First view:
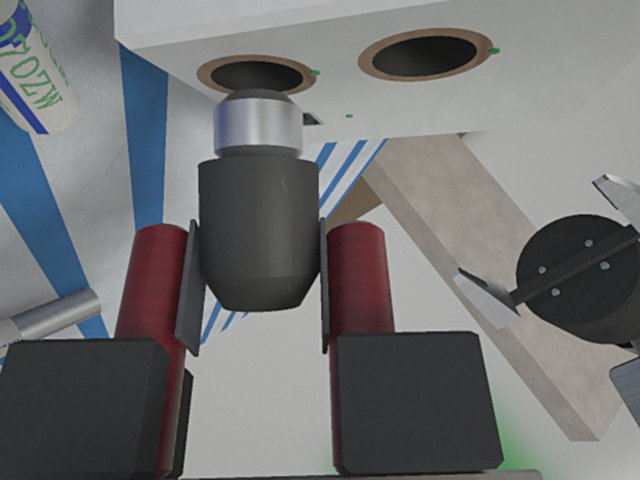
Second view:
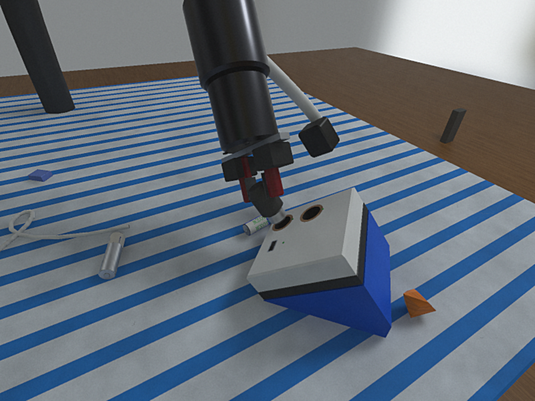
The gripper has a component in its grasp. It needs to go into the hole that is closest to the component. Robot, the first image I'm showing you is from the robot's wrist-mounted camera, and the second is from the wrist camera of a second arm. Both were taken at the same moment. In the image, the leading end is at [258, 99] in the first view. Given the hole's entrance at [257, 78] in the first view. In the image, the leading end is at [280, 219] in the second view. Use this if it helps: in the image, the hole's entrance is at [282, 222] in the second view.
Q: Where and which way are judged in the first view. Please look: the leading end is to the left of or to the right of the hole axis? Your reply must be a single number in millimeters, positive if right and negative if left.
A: 0.0
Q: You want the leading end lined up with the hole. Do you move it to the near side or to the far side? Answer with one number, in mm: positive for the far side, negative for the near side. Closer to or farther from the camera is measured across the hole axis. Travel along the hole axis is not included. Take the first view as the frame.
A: -0.1
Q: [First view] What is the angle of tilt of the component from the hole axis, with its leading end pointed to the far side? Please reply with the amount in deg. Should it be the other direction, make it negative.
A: 0
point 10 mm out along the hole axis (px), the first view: [258, 127]
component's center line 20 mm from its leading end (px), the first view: [259, 195]
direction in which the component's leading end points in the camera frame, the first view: [-0.02, -1.00, -0.01]
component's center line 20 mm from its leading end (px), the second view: [269, 204]
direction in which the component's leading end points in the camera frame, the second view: [0.55, 0.76, 0.35]
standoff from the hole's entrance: 4.2 mm
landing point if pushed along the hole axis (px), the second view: [282, 222]
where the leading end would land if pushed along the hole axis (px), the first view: [257, 78]
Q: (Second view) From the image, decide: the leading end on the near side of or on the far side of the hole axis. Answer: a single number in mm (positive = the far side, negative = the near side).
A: -0.1
